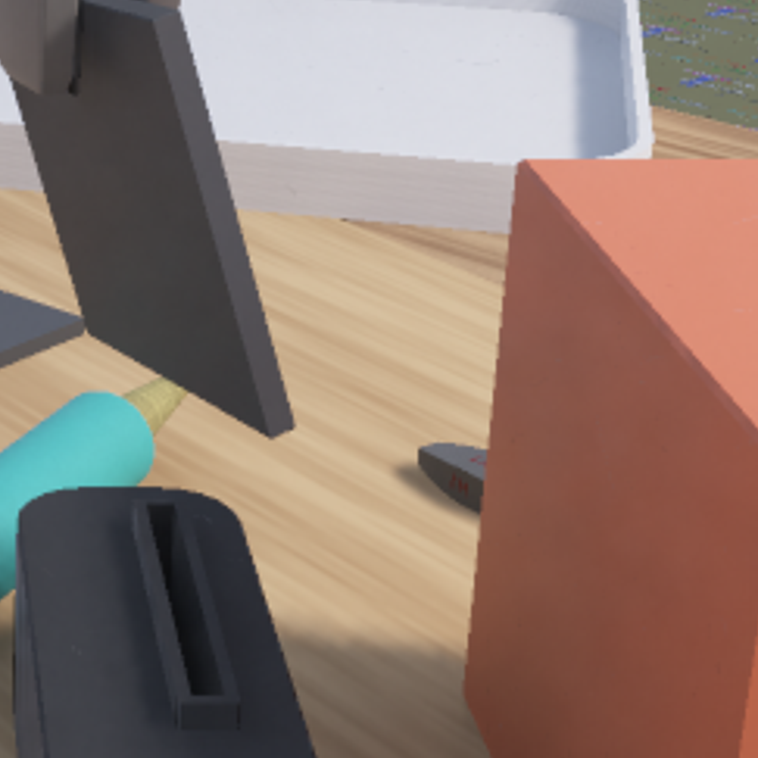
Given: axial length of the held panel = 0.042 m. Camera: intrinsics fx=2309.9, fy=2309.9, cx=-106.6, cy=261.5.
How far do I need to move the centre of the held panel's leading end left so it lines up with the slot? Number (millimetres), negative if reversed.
-1
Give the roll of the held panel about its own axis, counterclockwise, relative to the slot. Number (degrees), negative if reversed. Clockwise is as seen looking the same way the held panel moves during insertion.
+21
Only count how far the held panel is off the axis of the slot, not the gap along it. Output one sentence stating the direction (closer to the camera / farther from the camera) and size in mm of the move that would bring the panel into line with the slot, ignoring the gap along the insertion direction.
Move it 8 mm closer to the camera.
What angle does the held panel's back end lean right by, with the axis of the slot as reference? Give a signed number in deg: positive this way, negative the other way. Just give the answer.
-18
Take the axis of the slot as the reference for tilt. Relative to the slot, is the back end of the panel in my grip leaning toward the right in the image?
No
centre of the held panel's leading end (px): [184, 378]
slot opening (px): [182, 592]
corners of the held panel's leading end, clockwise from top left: [88, 335], [110, 325], [296, 428], [271, 441]
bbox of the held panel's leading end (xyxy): [88, 325, 296, 441]
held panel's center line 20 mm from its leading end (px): [131, 198]
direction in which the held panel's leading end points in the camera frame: [0.30, 0.90, 0.32]
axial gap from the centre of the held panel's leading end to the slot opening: 20 mm
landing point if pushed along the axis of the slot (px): [175, 553]
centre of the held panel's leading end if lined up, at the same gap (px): [191, 412]
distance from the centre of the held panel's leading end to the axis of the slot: 8 mm
